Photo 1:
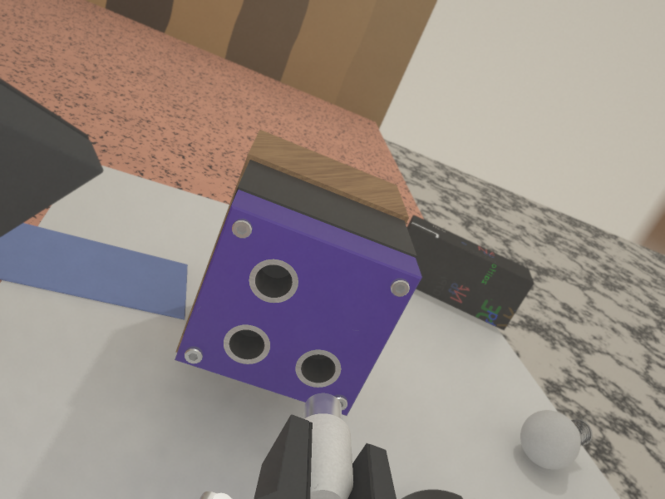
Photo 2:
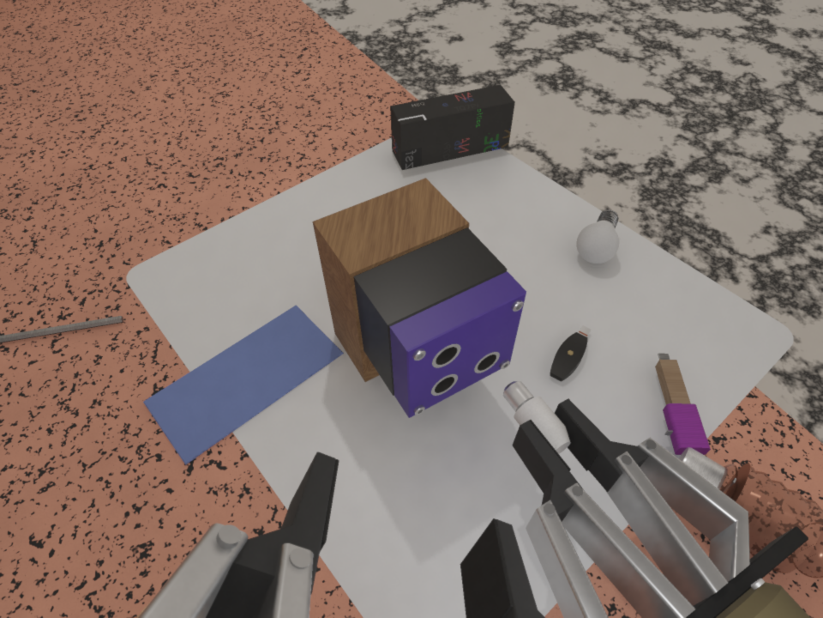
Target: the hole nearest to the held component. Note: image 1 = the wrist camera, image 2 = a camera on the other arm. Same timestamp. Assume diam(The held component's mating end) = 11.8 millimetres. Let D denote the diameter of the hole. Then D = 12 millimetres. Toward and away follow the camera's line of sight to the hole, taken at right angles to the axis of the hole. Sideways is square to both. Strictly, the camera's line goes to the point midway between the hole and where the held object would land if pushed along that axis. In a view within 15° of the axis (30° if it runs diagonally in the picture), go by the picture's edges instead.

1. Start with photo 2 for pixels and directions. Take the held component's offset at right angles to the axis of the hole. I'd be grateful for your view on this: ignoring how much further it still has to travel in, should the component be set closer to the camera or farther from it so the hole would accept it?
closer

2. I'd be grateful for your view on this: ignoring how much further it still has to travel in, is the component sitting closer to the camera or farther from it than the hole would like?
farther

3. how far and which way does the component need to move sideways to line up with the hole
2 mm left

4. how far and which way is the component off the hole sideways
2 mm right
